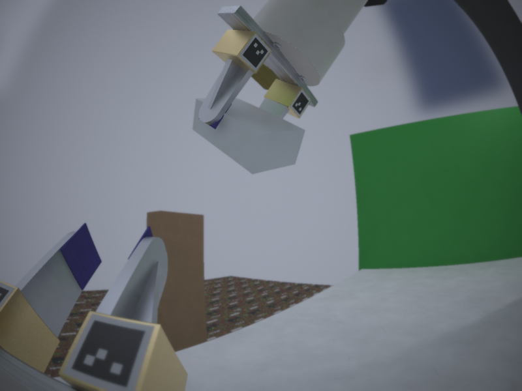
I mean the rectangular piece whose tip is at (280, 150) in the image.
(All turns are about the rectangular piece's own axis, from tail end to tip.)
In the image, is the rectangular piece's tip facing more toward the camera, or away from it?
toward

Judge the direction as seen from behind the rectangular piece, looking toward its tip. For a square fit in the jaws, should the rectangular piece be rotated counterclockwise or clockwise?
counterclockwise

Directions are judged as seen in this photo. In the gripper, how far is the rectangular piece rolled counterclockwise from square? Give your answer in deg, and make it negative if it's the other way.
30

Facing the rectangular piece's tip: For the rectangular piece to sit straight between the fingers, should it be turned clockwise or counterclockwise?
clockwise

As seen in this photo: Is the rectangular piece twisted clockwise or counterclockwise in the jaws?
counterclockwise
